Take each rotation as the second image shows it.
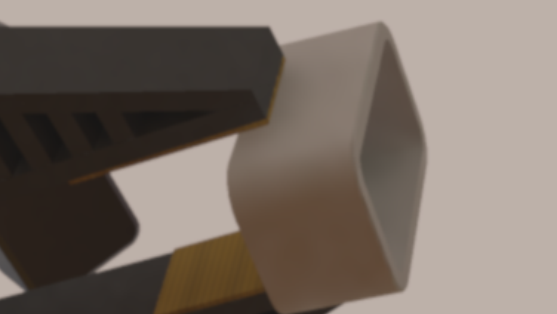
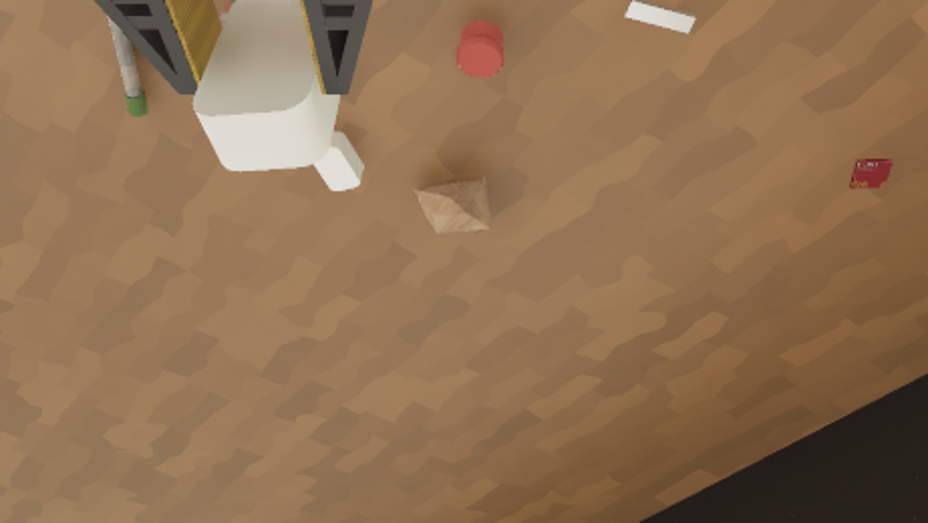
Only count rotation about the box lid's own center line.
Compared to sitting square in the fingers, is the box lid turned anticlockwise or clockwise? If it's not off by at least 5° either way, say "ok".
ok
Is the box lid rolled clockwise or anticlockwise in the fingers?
anticlockwise
